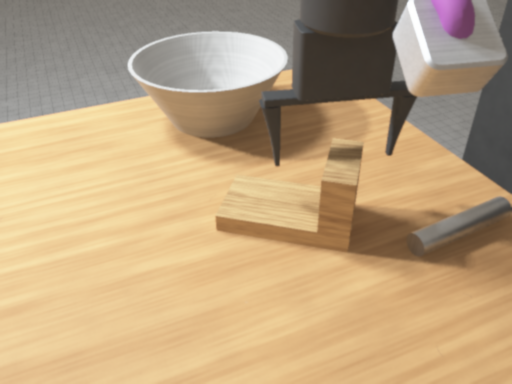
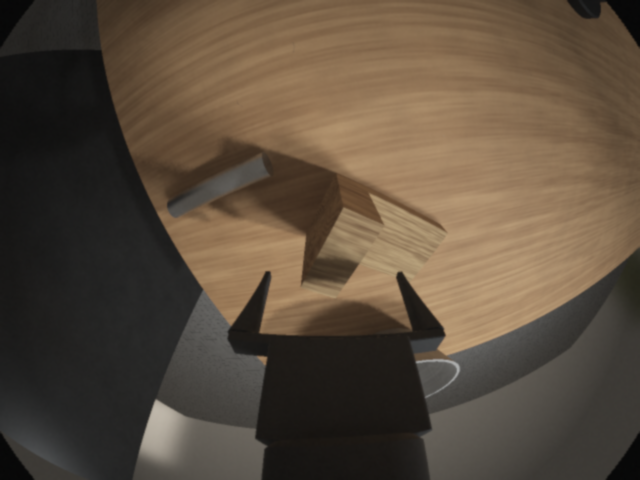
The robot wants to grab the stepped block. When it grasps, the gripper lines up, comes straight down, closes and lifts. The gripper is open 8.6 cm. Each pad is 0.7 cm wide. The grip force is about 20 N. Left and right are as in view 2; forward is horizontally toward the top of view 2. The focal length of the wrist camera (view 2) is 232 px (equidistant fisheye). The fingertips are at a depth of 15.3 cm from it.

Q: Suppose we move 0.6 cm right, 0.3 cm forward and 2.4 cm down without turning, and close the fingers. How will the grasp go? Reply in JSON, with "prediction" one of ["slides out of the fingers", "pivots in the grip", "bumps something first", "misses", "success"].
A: {"prediction": "success"}

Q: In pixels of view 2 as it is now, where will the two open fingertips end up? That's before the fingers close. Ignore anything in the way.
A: (284, 250) and (396, 251)
